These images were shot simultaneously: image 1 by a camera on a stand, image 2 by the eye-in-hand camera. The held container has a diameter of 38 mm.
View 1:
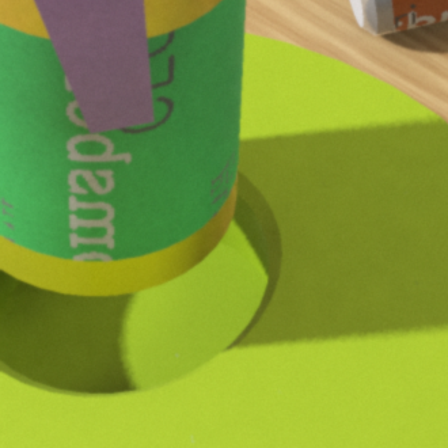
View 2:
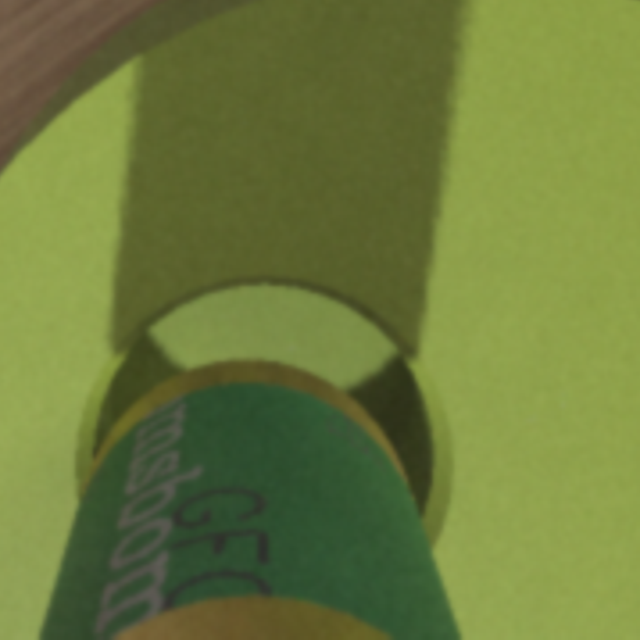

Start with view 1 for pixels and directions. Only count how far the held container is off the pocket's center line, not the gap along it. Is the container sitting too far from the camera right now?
Yes
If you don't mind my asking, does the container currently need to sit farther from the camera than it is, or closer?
closer
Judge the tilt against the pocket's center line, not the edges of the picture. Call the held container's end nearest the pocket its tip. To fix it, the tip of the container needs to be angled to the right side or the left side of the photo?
It needs to be angled to the right side.
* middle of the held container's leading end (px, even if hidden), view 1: [97, 199]
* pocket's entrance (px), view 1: [116, 263]
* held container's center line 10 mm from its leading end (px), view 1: [96, 150]
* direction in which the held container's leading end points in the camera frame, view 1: [-0.16, 0.62, 0.77]
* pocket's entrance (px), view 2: [264, 465]
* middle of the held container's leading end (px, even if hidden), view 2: [246, 532]
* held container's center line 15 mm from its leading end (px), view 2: [247, 609]
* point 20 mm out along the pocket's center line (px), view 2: [269, 581]
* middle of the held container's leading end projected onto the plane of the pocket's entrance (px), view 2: [245, 469]
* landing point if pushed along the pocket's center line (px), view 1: [110, 251]
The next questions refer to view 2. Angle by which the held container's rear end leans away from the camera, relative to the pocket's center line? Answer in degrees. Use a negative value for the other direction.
-9
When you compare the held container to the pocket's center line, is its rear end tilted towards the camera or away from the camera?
towards
